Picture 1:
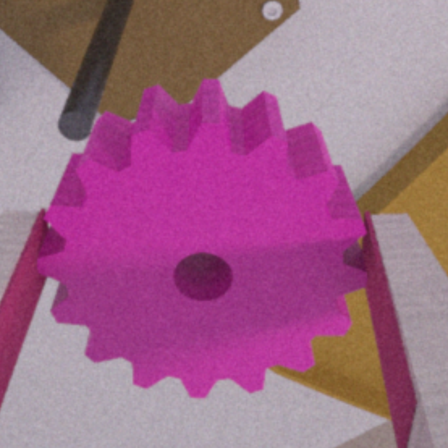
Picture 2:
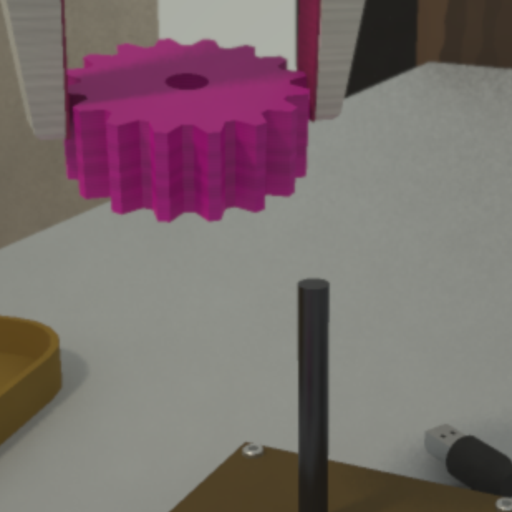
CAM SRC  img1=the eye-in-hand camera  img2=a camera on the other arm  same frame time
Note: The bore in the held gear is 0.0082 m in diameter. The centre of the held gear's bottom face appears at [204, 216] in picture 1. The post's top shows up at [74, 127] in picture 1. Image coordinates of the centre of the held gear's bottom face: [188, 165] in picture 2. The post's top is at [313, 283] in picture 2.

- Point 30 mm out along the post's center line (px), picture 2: [313, 148]
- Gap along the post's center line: 29.6 mm
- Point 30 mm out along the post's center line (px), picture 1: [39, 227]
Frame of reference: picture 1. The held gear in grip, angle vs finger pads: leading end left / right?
Left
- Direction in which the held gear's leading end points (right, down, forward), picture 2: [-0.08, 0.87, 0.49]
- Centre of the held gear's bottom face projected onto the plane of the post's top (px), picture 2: [193, 305]
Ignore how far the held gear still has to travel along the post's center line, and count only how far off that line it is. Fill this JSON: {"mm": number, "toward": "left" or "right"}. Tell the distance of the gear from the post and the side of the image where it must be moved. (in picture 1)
{"mm": 25.7, "toward": "left"}
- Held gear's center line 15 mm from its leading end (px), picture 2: [187, 94]
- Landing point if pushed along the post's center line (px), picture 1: [212, 115]
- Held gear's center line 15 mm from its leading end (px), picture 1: [203, 267]
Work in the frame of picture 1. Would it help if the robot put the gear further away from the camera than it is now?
Yes
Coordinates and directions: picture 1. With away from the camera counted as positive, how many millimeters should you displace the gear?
10.0 mm
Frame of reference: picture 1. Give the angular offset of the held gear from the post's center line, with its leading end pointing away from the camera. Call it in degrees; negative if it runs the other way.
+12
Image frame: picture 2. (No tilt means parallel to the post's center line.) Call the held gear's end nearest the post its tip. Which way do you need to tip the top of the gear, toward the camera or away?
away
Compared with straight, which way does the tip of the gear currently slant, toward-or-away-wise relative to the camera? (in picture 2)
Away from the camera
